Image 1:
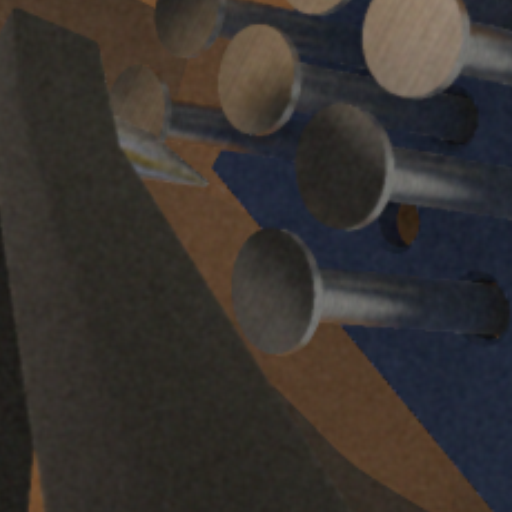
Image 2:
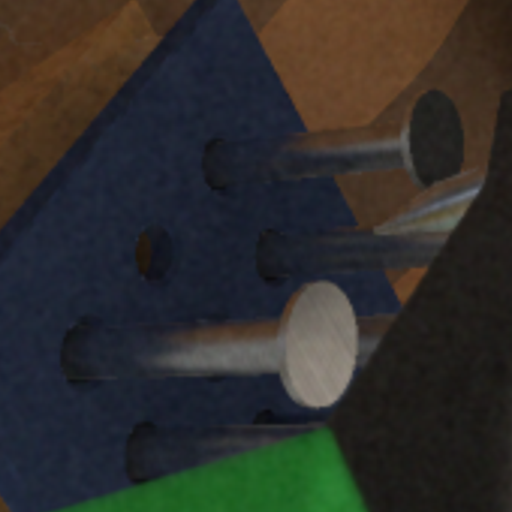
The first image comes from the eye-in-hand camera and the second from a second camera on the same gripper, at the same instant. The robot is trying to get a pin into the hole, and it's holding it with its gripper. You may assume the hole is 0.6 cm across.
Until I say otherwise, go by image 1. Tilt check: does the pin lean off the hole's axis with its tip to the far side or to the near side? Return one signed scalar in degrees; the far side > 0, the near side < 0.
-21

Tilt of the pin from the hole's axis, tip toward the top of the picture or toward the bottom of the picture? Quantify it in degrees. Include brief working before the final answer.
Tip at (206, 184)
10 mm back along its center line: (122, 145)
If it were straight, that would be at (131, 173)
The difference has a component of 27.4 px toward the top of the picture
At about 9.99 px/mm, that's 27.4 / 9.99 = 2.7 mm
Its back end leans asin(2.7 / 10) = 16° that way, so its tip points toward the bottom of the picture
Final answer: 16° down
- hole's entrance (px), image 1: (394, 219)
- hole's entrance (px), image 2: (159, 252)
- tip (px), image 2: (374, 231)
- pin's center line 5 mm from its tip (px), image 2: (420, 215)
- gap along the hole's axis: 28.1 mm
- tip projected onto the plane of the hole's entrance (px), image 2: (166, 248)
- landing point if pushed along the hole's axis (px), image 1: (389, 209)

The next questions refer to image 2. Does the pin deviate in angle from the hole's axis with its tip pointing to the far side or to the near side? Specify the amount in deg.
22° to the near side
